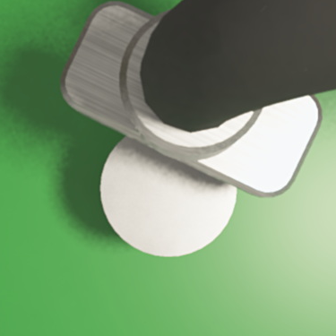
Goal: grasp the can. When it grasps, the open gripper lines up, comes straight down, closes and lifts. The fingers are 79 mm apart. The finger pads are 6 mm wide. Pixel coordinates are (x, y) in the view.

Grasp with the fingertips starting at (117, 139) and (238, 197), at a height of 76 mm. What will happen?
It's held firmly, and lifts cleanly.
